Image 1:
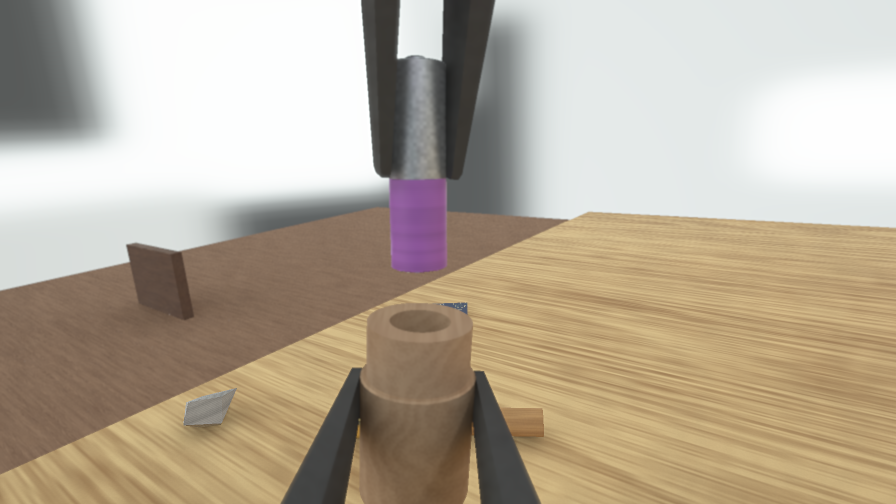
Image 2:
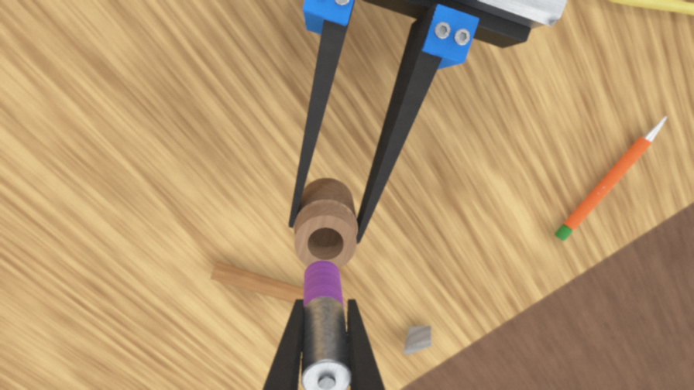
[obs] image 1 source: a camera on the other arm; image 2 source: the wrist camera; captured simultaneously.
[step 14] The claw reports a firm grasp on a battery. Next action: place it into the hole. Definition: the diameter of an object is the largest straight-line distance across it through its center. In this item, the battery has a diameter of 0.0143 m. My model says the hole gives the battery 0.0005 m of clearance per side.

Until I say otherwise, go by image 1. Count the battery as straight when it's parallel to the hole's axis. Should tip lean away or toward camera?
away
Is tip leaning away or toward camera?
toward
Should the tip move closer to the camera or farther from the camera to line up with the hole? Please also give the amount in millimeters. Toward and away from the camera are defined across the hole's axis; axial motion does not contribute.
closer, 7.9 mm
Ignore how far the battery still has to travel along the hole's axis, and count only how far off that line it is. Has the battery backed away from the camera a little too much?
Yes
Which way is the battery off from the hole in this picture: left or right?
left
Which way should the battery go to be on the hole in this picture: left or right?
right
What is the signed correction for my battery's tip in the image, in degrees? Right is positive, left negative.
-3°
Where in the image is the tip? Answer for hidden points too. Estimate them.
(419, 266)
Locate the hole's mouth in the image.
(420, 320)
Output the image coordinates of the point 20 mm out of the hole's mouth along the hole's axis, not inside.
(423, 242)
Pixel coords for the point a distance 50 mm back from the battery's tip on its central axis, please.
(415, 62)
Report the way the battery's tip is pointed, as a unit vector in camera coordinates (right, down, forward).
[0.01, 0.98, 0.20]
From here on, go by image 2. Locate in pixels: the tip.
(322, 275)
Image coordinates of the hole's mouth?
(325, 244)
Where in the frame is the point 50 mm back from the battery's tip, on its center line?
(326, 379)
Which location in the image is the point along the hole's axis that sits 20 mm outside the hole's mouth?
(325, 268)
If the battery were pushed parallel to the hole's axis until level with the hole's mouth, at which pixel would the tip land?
(322, 260)
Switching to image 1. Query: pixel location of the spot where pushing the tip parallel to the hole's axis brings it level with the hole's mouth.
(417, 309)
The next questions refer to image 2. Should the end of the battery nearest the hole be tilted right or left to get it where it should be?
right
